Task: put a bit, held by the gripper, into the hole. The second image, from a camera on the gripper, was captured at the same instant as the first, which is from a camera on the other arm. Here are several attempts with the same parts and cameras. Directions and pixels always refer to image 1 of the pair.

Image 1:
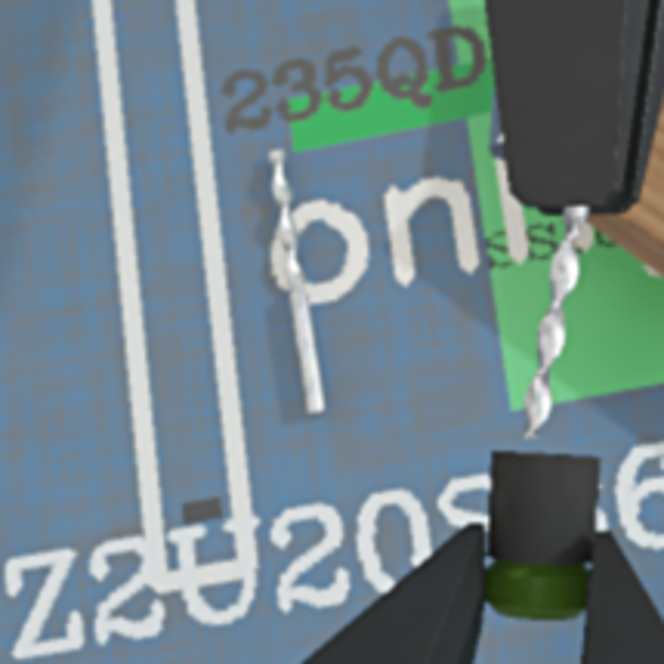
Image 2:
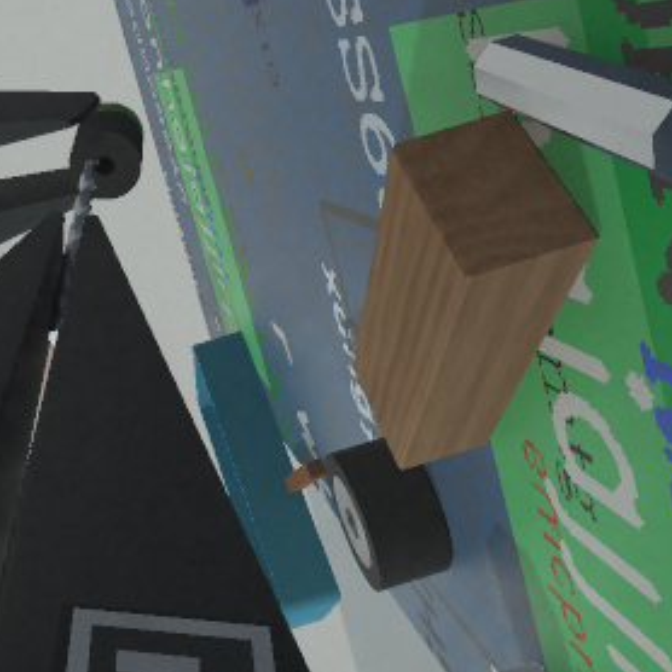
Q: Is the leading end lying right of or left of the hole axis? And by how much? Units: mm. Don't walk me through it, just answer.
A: 2.5 mm left

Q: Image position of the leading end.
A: (529, 437)

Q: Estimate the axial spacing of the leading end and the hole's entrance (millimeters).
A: 2.3

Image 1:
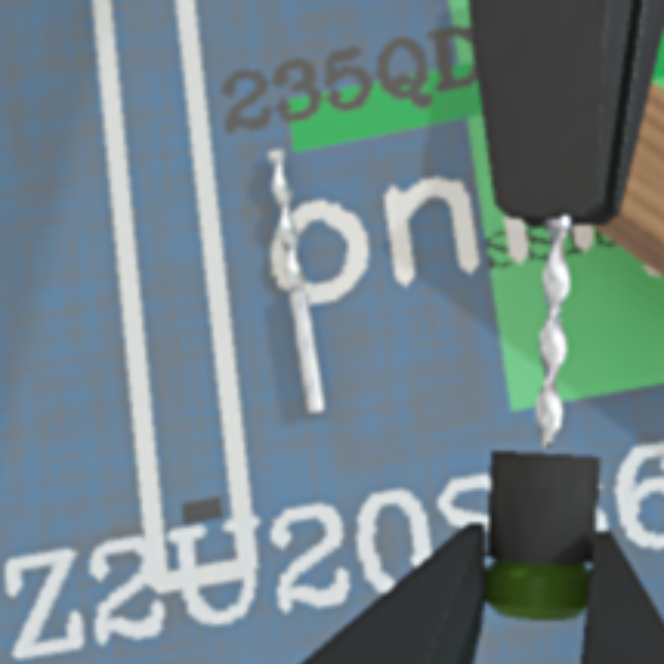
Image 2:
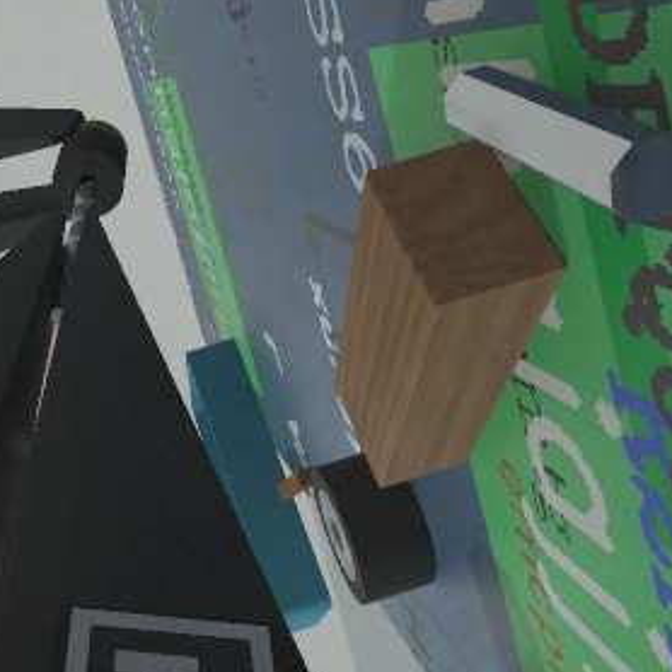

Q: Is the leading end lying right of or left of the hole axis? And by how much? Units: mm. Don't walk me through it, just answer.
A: 0.0 mm

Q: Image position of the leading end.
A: (546, 447)

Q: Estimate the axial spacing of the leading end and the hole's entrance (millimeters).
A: 1.0
